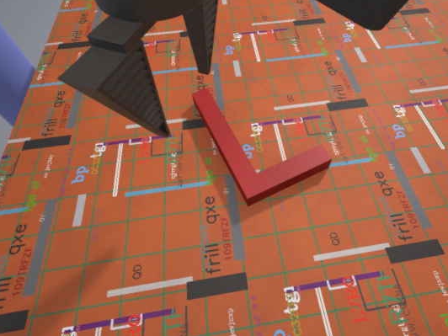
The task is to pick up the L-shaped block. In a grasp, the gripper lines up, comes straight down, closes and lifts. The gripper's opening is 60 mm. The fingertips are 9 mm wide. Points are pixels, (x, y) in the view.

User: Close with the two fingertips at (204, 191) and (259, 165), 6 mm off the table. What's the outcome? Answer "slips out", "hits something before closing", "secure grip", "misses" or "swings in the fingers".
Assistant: secure grip
